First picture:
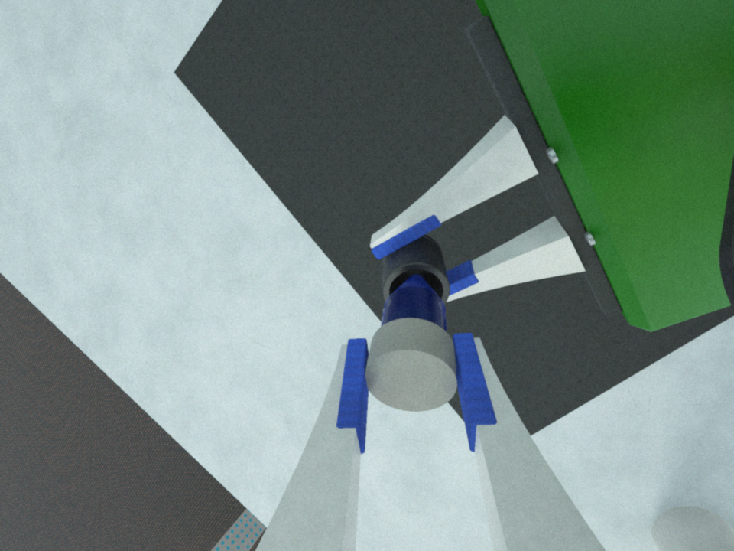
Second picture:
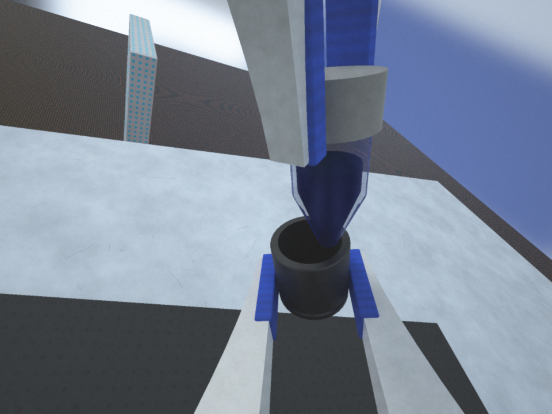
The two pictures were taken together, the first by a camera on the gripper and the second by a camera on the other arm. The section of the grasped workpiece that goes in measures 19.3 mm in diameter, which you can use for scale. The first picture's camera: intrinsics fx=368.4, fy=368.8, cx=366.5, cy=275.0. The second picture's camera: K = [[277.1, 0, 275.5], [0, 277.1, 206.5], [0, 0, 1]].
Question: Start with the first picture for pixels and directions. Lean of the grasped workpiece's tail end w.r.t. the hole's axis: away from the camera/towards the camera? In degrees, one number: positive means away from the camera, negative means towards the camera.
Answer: 0.8

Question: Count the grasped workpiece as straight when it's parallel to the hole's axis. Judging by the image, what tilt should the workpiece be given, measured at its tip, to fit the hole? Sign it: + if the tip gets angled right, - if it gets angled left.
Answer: -5.5°

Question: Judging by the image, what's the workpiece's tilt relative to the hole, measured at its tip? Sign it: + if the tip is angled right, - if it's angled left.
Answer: 5.5°

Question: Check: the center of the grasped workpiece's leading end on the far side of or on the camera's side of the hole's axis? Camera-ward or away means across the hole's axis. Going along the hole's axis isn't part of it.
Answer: Camera's side

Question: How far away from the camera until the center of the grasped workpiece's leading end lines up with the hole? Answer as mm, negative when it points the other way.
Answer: 6.3
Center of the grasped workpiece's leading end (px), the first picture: (416,279)
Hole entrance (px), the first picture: (416,292)
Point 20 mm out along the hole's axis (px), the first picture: (419,328)
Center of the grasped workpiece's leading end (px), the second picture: (328,242)
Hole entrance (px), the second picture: (309,239)
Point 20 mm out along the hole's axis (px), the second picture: (305,185)
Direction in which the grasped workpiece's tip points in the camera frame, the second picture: [0.09, 0.85, 0.51]
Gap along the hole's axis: 1.5 mm
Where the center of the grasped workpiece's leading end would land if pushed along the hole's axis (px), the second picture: (328,246)
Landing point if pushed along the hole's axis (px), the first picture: (416,277)

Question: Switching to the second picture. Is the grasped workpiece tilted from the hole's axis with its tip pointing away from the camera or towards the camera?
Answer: Towards
